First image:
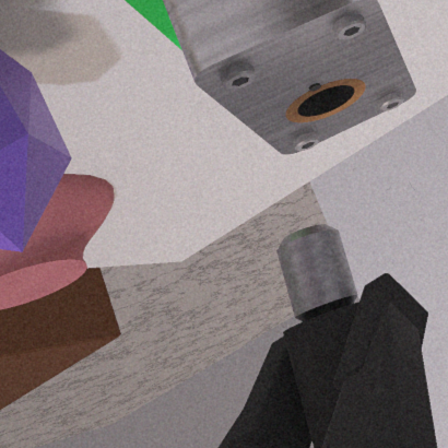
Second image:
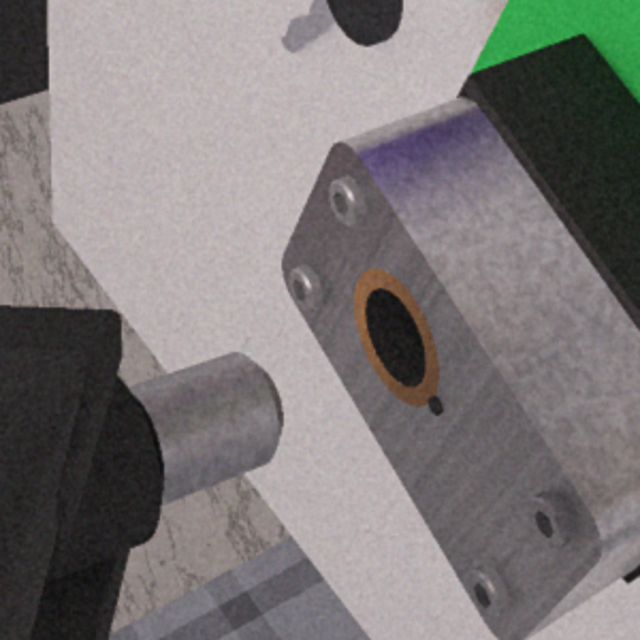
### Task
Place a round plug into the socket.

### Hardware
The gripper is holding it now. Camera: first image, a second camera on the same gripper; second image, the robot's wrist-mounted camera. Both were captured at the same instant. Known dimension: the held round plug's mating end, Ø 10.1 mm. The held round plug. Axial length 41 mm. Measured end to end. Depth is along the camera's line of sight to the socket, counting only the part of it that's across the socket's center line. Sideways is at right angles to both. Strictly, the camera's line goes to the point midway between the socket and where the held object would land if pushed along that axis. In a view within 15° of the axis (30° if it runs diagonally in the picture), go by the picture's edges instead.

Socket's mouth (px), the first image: (326, 100)
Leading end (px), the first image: (305, 232)
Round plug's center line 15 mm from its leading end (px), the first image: (331, 321)
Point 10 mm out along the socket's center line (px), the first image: (347, 149)
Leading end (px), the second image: (261, 403)
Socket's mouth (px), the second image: (395, 337)
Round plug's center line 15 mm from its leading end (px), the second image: (107, 459)
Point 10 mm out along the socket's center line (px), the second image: (313, 375)
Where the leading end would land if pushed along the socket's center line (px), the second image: (448, 315)
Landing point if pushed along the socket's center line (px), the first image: (260, 122)
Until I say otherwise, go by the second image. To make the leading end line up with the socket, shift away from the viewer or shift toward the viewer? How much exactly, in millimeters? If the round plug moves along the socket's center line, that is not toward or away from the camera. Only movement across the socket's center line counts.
Away, 12 mm
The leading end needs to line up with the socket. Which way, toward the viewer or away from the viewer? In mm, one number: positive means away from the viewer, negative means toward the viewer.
12
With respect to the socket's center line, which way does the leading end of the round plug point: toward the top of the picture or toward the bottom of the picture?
Down
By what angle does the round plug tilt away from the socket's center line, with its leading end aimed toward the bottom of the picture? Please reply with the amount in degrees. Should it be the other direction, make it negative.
5
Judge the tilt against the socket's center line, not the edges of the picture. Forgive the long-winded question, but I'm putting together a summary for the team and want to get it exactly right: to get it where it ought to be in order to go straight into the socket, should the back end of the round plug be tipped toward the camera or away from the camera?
Away
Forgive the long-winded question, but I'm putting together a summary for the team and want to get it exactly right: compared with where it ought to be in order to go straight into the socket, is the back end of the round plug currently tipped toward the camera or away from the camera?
Toward
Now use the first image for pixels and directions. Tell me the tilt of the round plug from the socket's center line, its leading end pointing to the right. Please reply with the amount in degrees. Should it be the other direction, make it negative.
6
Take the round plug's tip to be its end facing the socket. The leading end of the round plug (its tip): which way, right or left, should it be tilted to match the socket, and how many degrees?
Left, 6°
